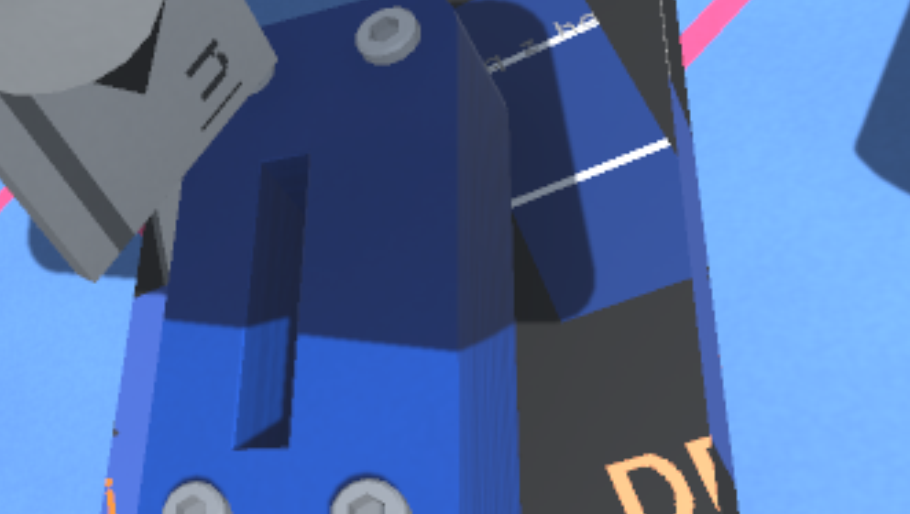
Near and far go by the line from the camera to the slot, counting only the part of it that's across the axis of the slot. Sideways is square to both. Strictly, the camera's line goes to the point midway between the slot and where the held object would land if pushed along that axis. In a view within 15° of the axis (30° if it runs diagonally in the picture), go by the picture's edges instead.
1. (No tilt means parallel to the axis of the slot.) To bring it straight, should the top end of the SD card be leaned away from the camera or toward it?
Lean it 5 degrees toward the camera.
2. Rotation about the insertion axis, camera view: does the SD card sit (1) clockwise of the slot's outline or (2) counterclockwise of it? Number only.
1
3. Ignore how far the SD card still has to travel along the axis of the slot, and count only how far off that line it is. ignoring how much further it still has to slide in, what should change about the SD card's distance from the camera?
make it closer
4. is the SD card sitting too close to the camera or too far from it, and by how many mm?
too far from the camera, 7.1 mm
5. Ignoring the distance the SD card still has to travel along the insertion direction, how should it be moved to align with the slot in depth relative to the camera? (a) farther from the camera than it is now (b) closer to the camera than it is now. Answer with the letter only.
b
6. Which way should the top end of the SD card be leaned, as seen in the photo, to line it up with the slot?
Left
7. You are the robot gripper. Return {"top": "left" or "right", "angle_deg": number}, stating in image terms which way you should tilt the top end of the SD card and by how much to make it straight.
{"top": "left", "angle_deg": 6}
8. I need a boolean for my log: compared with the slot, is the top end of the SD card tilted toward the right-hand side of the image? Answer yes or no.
yes
